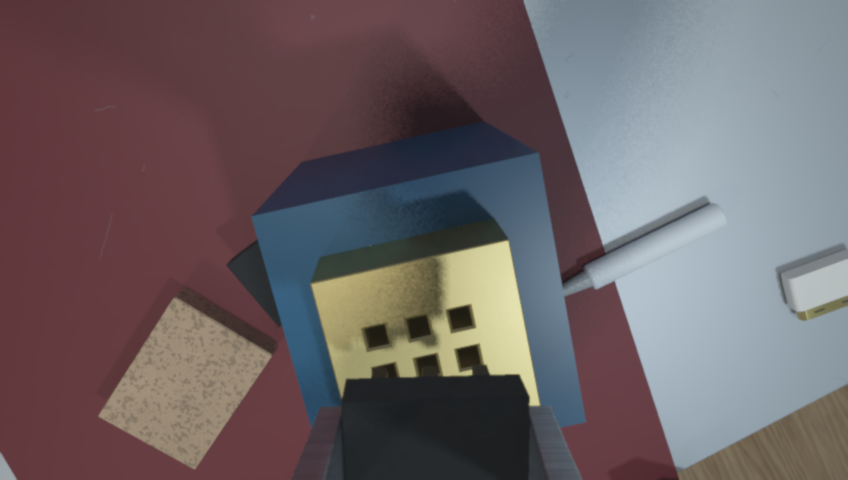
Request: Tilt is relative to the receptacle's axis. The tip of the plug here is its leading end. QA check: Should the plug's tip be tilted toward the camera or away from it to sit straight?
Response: The tip should be tilted 3.8° toward the camera.
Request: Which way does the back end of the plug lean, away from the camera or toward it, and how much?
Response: Toward the camera, 3.8 degrees.
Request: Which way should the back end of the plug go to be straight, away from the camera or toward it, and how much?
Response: Away from the camera, 3.8 degrees.
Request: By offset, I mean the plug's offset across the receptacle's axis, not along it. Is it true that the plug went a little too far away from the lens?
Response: Yes
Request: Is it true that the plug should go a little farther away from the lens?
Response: No
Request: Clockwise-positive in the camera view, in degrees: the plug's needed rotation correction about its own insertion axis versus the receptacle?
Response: -11.5°
